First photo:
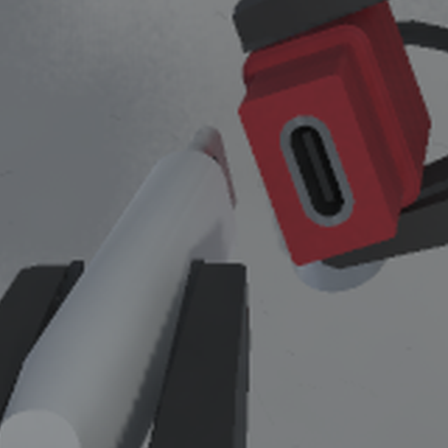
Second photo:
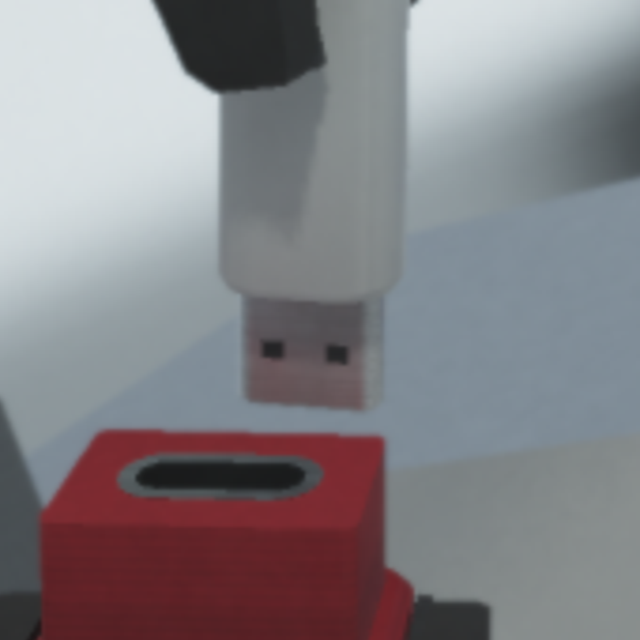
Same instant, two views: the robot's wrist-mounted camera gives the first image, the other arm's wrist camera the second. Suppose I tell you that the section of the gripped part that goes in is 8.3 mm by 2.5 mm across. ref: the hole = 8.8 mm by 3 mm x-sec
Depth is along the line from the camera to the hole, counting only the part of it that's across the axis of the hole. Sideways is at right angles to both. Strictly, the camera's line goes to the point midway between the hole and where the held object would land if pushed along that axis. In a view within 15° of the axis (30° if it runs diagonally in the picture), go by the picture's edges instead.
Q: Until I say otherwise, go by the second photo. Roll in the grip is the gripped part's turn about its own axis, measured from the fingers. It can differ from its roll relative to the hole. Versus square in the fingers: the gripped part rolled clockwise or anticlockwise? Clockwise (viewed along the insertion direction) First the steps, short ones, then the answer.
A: Across its leading end, its midline runs from (241, 394) to (381, 405)
Square in the fingers, that would run from (248, 388) to (376, 412)
So it's rolled about 12° anticlockwise
Final answer: anticlockwise
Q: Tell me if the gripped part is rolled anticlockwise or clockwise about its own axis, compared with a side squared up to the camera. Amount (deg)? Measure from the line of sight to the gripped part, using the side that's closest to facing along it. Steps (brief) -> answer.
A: Across its leading end, its midline runs from (241, 394) to (381, 405)
Square to the camera, that would run from (237, 404) to (384, 396)
So it's rolled about 18° clockwise
Final answer: clockwise, 18 deg
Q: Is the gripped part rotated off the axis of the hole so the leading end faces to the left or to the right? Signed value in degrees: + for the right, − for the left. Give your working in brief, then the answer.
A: Leading end at (311, 400)
10 mm back along its center line: (313, 228)
If it were straight, that would be at (310, 229)
The difference has a component of 2.1 px to the right
At about 18.23 px/mm, that's 2.1 / 18.23 = 0.1 mm
Its rear end leans asin(0.1 / 10) = 1° that way, so its leading end points to the left
Final answer: -1
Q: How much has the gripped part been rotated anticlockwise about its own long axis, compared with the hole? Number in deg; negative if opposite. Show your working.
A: Across its leading end, its midline runs from (241, 394) to (381, 405)
Matched to the hole, that would run from (239, 398) to (383, 402)
So it's rolled about 7° clockwise
Final answer: -7
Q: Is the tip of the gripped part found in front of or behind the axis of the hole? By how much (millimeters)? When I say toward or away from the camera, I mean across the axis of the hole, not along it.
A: behind, 7.7 mm
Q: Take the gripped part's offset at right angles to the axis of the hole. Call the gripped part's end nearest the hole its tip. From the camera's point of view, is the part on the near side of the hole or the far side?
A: The far side.
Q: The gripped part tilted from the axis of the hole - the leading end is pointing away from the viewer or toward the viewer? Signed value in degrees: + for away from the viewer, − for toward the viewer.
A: -1
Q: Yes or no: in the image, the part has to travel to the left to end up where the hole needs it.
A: Yes
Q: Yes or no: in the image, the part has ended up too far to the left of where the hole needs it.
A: No
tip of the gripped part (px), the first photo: (216, 169)
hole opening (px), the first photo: (316, 170)
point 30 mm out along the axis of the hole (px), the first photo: (247, 371)
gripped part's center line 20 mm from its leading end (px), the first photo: (148, 288)
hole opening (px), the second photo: (220, 476)
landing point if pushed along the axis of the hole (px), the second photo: (311, 403)
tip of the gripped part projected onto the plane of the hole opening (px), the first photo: (216, 168)
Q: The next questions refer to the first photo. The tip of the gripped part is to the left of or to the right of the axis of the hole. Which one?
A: left
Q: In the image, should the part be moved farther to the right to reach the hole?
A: Yes
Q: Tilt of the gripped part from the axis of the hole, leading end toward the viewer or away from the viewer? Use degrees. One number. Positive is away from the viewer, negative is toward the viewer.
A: -1
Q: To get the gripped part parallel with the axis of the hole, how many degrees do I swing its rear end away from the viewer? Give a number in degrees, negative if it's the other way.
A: -1
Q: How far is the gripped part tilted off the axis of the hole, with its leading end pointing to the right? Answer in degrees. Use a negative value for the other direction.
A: 1
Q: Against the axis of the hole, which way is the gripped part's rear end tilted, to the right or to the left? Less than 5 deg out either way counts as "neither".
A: neither
